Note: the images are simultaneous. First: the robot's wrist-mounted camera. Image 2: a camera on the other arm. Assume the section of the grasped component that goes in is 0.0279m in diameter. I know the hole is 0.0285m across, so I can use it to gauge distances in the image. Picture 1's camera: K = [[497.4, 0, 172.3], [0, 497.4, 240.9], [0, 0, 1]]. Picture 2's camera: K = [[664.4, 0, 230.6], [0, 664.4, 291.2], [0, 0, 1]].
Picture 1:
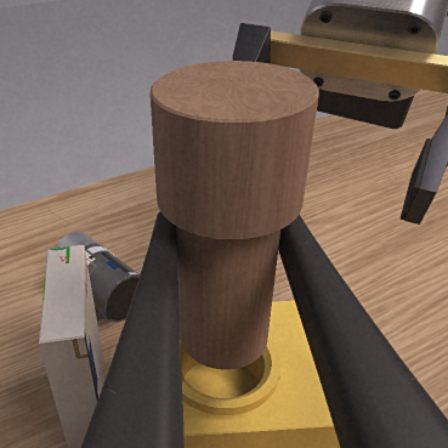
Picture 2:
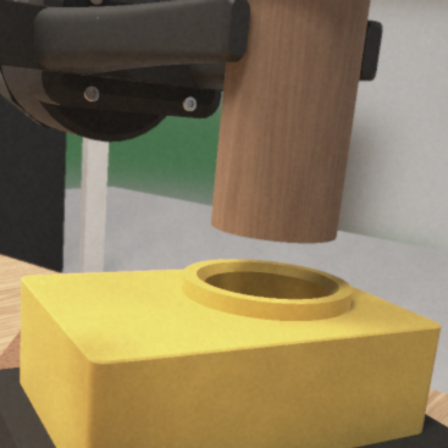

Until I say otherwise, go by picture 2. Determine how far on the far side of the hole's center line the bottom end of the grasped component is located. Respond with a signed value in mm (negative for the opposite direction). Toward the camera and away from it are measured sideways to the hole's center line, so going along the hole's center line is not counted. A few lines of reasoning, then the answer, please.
Picture 2: tip at [273, 229], hole at [267, 278]
Picture 1: tip at [223, 334], hole at [222, 358]
Let g be the gap along the axis, d the offset away from picture 2's camera, and s the offset to the right in picture 2
s ≈ 0.1 mm
In picture 2 it looks 11.0 mm out along the axis: 0.97 g + 0.24 d = 11.0
In picture 1 it looks 7.4 mm out along the axis: 0.64 g - 0.7 d + 0.31 s = 7.4
Solving: g = 11.4 mm, d = -0.1 mm
Answer: -0.1
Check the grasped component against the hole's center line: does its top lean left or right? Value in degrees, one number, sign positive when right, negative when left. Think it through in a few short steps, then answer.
Tip at [273, 229]
30 mm back along its center line: [290, 89]
If it were straight, that would be at [288, 89]
The difference has a component of 1.1 px right
At about 4.76 px/mm, that's 1.1 / 4.76 = 0.2 mm
Its top leans asin(0.2 / 30) = 0° that way
Answer: 0
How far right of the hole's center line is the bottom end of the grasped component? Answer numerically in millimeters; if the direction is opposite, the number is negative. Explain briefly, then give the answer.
Tip at [273, 229], hole at [267, 278]
Gap along the axis ≈ 11.3 mm
Pushed straight in, it lands at [268, 279]
Its miss has a component of 0.6 px right
Scale that way ≈ 4.42 px/mm
Offset = 0.6 / 4.42 = 0.1 mm
Answer: 0.1
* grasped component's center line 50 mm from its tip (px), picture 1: [228, 202]
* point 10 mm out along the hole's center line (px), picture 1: [223, 337]
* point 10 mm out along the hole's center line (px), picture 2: [272, 235]
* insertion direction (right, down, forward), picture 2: [-0.09, 0.96, 0.26]
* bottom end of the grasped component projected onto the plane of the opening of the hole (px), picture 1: [222, 357]
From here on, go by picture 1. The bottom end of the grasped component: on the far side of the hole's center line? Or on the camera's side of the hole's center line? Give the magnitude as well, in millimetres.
far side, 0.2 mm
